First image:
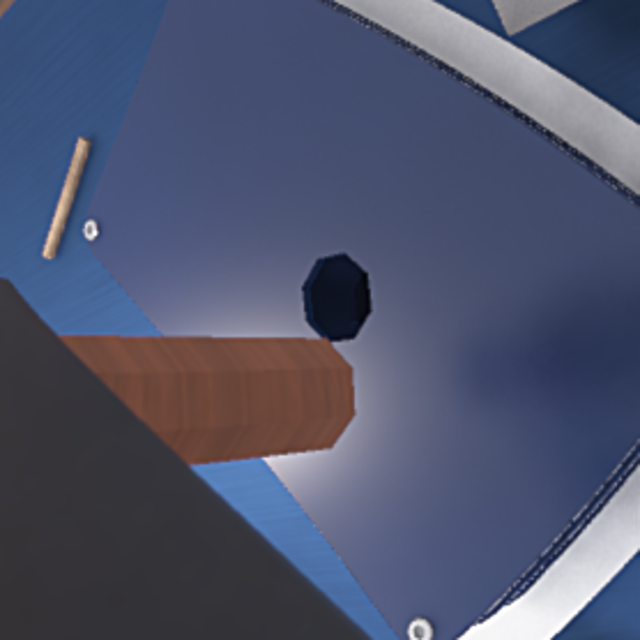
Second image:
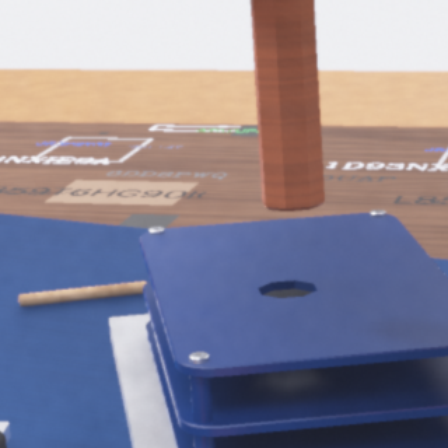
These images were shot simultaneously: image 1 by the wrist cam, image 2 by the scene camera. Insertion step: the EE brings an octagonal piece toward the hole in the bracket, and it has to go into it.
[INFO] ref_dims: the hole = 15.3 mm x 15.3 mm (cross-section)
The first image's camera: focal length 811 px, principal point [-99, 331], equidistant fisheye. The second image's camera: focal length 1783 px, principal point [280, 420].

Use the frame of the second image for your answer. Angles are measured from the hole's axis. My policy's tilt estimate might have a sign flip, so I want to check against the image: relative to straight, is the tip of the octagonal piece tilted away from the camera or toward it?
The tip is tilted toward the camera.
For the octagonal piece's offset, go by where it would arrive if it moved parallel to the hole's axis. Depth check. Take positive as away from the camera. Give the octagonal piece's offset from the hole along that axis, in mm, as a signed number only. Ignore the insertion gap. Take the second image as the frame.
-21.5
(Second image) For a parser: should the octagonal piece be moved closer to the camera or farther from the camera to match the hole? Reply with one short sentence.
It should be moved farther from the camera.
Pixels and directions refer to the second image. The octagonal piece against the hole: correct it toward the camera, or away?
away
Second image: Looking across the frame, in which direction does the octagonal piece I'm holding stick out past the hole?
To the right.
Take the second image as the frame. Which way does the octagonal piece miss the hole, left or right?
right
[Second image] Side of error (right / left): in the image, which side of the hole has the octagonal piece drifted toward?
Right
